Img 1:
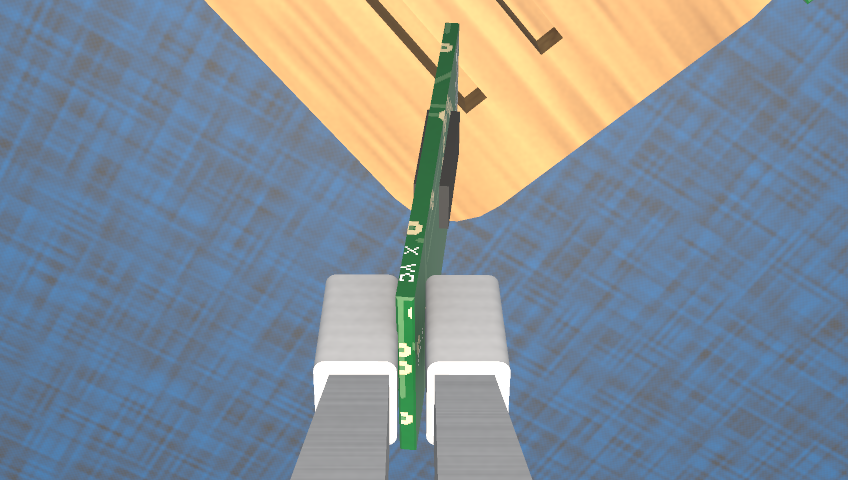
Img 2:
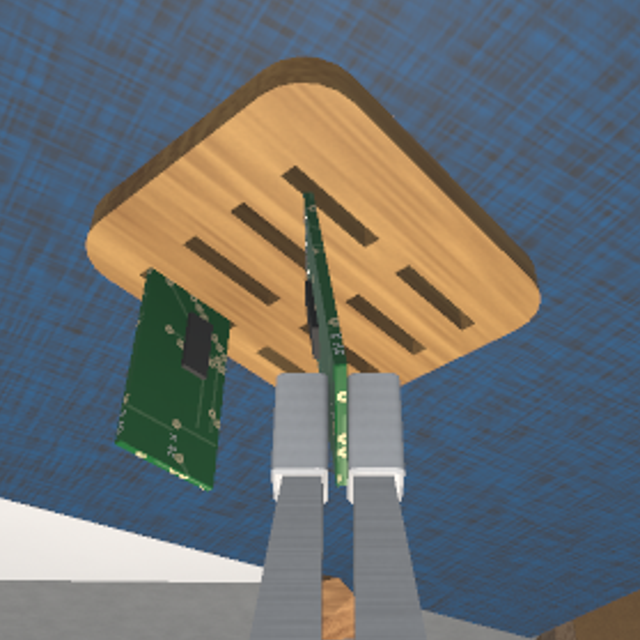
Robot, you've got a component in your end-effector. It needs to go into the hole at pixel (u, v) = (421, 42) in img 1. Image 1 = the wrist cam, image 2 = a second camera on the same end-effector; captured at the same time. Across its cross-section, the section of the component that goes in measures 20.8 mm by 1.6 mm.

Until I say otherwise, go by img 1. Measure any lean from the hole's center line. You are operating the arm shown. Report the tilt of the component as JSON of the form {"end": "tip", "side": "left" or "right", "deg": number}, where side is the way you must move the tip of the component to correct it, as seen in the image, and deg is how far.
{"end": "tip", "side": "left", "deg": 8}
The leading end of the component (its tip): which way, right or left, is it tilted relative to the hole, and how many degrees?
Right, 8°
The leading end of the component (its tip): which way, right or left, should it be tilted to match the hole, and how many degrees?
Left, 8°
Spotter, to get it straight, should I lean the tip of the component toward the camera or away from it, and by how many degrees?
Away from the camera, 13°
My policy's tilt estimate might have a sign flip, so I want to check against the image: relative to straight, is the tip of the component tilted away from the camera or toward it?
The tip is tilted toward the camera.
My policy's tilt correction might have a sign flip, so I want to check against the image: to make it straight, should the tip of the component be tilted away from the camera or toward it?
The tip should be tilted away from the camera.
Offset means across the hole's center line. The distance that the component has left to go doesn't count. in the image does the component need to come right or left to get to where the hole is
left
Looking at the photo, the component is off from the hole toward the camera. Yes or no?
No
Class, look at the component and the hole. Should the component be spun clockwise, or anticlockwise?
anticlockwise
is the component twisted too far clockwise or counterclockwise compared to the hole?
clockwise
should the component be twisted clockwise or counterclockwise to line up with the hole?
counterclockwise
